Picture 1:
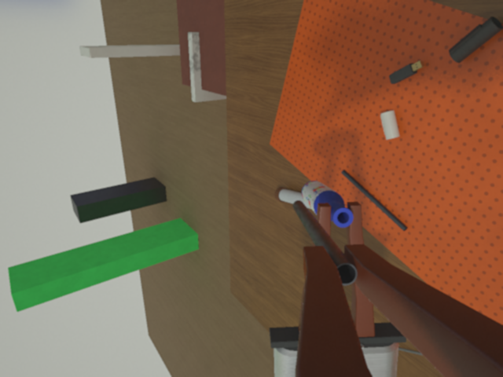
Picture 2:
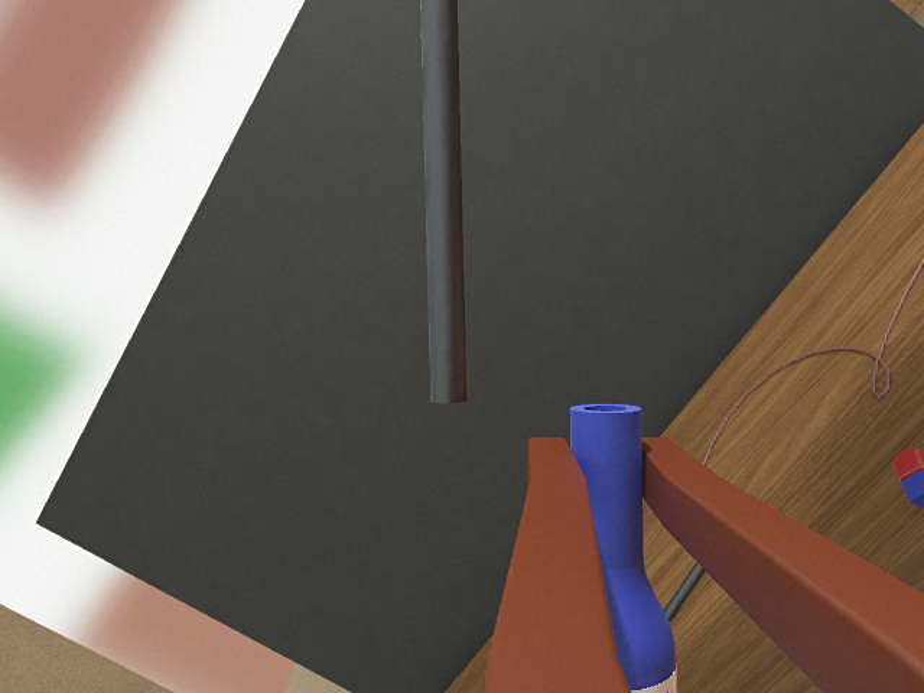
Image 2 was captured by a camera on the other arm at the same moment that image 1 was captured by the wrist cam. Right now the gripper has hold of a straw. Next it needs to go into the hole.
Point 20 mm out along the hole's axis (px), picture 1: (350, 224)
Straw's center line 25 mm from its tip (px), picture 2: (445, 288)
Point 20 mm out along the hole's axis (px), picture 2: (603, 311)
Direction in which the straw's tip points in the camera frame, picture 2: [0.02, 1.00, 0.03]
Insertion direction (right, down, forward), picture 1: [0.01, -0.13, 0.99]
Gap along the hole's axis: 1.1 mm
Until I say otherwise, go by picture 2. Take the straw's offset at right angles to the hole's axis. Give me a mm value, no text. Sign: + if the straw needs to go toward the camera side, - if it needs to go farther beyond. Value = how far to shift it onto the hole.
7.3
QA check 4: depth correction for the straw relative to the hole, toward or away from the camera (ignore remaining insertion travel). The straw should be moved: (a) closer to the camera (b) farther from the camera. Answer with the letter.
a
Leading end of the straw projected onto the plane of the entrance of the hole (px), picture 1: (298, 205)
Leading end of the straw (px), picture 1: (298, 205)
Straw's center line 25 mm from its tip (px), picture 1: (303, 212)
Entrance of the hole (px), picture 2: (605, 408)
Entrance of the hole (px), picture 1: (343, 217)
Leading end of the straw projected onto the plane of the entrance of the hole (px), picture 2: (448, 405)
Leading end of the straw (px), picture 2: (448, 401)
